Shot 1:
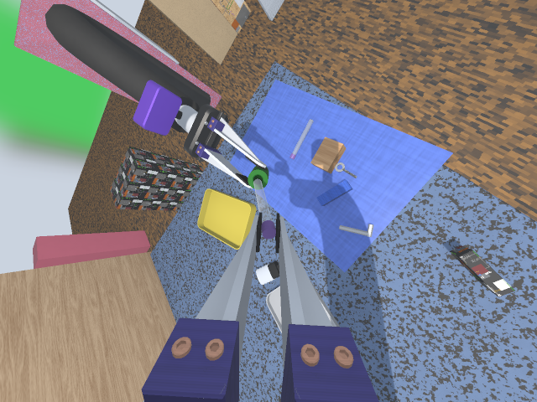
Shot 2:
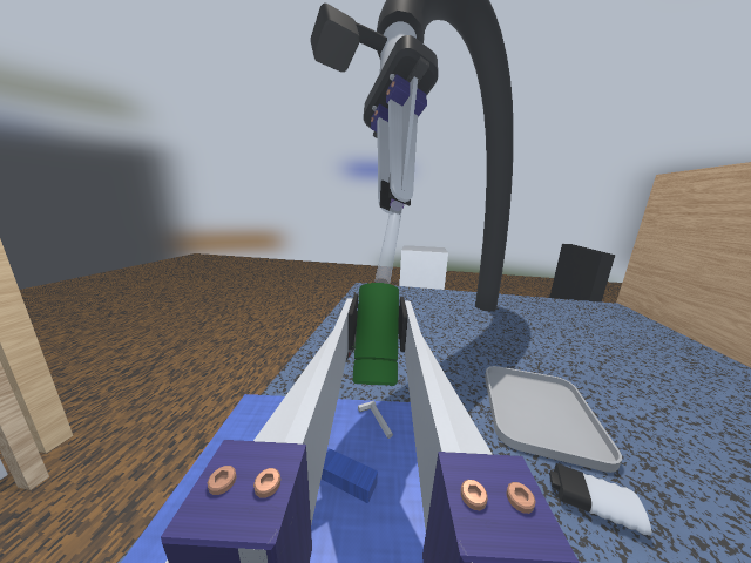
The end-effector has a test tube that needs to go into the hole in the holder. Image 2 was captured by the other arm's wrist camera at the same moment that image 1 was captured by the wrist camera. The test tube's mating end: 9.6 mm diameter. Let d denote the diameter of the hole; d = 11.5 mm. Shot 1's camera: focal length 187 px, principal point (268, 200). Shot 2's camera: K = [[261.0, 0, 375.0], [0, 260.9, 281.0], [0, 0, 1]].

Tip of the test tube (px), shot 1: (257, 182)
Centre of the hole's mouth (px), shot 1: (257, 179)
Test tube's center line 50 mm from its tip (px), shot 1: (262, 204)
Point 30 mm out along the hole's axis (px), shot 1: (255, 185)
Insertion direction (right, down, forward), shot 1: [0.02, -0.30, 0.95]
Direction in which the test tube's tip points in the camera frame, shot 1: [-0.15, -0.53, 0.84]
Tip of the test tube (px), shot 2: (382, 282)
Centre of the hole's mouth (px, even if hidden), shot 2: (379, 289)
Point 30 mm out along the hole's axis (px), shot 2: (381, 247)
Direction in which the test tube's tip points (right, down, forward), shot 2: [-0.17, 0.78, -0.60]
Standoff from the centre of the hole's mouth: 5.1 mm
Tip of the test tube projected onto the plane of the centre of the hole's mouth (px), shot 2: (381, 290)
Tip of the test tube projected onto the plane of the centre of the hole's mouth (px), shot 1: (257, 181)

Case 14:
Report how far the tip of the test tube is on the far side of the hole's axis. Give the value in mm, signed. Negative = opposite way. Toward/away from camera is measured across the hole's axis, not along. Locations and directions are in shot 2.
0.8

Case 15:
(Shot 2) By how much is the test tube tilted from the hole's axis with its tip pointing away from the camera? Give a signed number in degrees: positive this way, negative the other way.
-16

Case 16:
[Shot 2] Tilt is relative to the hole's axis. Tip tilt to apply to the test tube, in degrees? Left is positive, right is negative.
-7°

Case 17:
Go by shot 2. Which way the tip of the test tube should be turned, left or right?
It should be turned to the right.

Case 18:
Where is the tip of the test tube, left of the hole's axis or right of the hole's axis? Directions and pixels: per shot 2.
Right
